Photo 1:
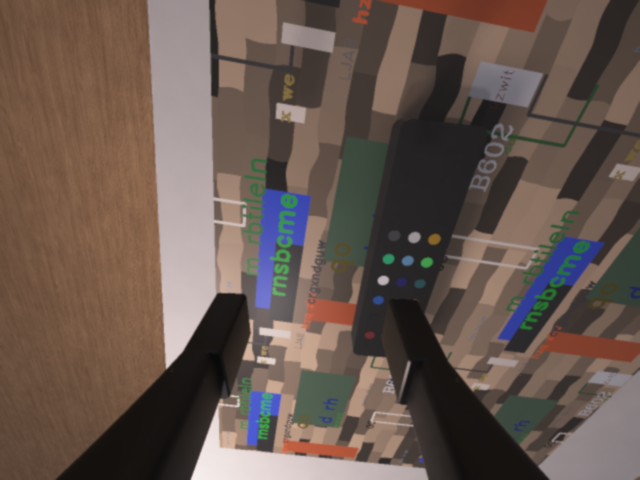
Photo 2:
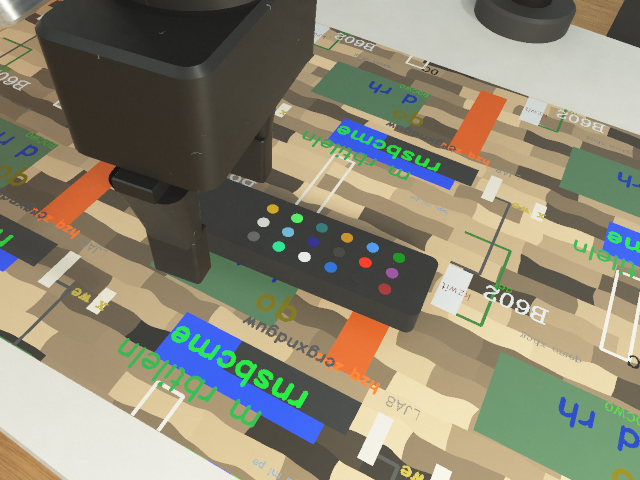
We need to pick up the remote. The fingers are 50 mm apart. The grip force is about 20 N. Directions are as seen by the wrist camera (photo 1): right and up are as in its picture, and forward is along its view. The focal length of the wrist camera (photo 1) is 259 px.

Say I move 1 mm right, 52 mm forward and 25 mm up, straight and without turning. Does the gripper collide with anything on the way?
No

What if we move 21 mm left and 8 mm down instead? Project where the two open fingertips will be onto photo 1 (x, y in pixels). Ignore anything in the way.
[192, 337] and [327, 341]

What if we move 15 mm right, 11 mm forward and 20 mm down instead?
[292, 355] and [413, 359]

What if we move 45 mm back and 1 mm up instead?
[187, 375] and [440, 384]

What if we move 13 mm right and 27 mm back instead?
[272, 344] and [459, 350]

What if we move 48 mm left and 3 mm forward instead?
[125, 312] and [256, 317]

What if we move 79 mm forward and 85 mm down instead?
[281, 407] and [355, 409]

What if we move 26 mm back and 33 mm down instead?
[222, 467] and [408, 473]
